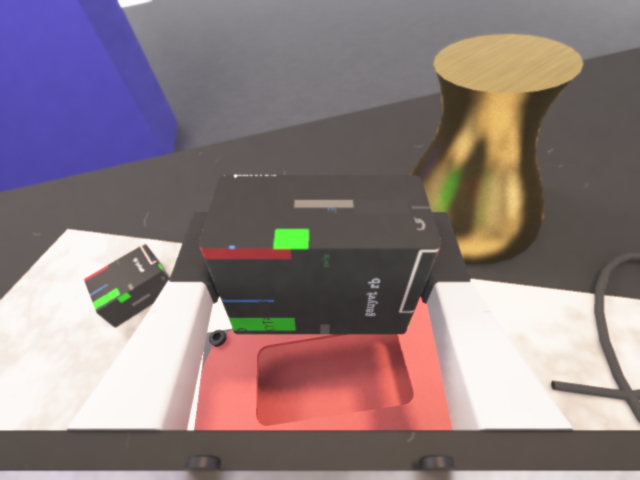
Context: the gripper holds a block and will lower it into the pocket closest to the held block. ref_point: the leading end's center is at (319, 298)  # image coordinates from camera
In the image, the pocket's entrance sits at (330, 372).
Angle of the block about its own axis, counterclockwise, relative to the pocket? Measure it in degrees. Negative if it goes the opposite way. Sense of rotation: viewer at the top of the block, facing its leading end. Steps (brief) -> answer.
Across its leading end, its midline runs from (238, 298) to (401, 298)
Matched to the pocket, that would run from (237, 305) to (399, 291)
So it's rolled about 6° clockwise
=> -6
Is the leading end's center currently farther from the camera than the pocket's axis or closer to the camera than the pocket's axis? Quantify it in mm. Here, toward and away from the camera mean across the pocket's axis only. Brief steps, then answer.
Leading end at (319, 298), pocket at (330, 372)
Gap along the axis ≈ 34.7 mm
Pushed straight in, it lands at (332, 346)
Its miss has a component of 24.4 px farther from the camera
Scale that way ≈ 2.63 px/mm
Offset = 24.4 / 2.63 = 9.3 mm
=> farther, 9.3 mm
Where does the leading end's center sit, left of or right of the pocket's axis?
right
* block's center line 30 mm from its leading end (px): (319, 230)
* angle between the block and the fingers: 90°
